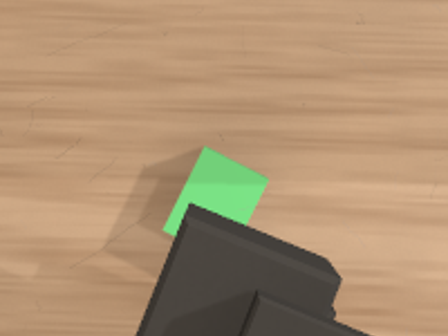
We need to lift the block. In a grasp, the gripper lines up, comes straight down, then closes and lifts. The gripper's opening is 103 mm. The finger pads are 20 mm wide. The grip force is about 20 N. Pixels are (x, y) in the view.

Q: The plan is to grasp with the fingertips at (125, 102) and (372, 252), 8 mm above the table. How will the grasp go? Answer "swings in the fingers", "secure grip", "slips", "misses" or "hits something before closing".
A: secure grip
